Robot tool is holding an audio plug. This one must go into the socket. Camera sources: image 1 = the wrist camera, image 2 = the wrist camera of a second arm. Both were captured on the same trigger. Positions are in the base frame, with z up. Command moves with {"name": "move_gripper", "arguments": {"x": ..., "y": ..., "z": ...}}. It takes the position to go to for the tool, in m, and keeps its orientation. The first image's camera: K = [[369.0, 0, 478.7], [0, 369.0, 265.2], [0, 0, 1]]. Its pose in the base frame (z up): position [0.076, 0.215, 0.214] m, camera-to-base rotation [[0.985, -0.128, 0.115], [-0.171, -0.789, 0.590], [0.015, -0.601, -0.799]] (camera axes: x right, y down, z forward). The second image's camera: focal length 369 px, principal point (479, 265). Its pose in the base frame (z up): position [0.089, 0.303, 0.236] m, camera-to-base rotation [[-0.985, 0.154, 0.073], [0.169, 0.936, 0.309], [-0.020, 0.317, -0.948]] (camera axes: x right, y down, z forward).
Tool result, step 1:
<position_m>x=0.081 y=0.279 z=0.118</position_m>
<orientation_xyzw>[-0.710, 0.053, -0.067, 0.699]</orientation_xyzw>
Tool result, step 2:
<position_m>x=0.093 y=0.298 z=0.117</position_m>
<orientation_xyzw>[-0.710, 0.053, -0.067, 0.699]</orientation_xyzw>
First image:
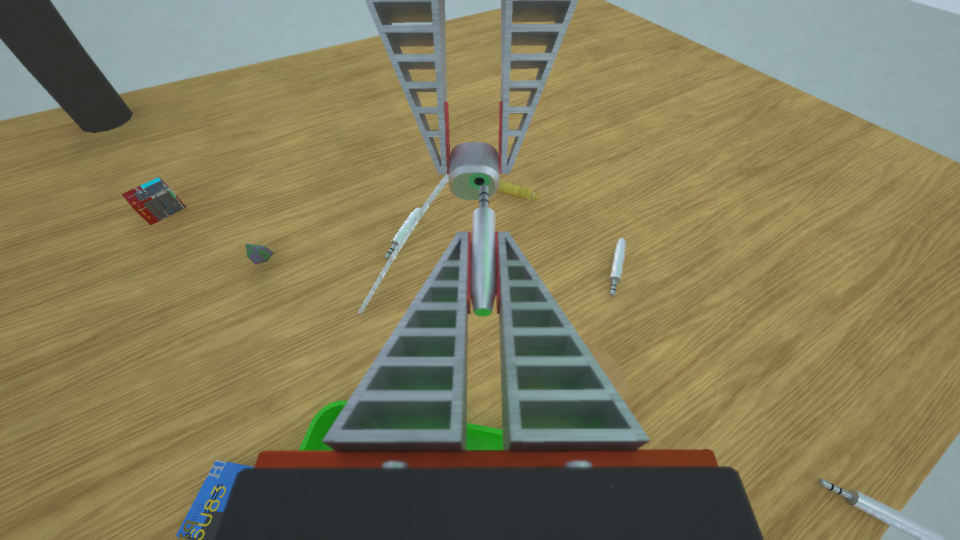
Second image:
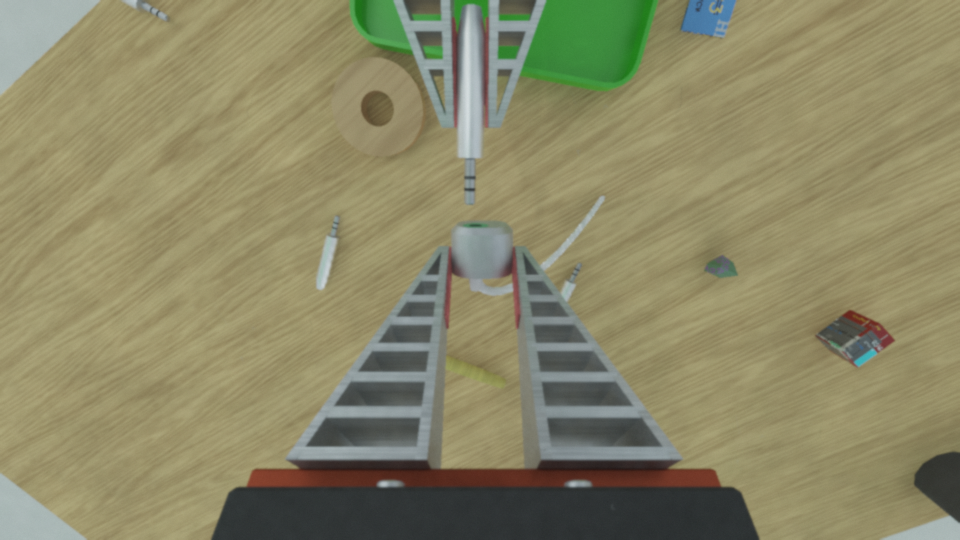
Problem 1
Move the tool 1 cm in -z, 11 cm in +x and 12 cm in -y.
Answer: {"name": "move_gripper", "arguments": {"x": 0.203, "y": 0.178, "z": 0.107}}
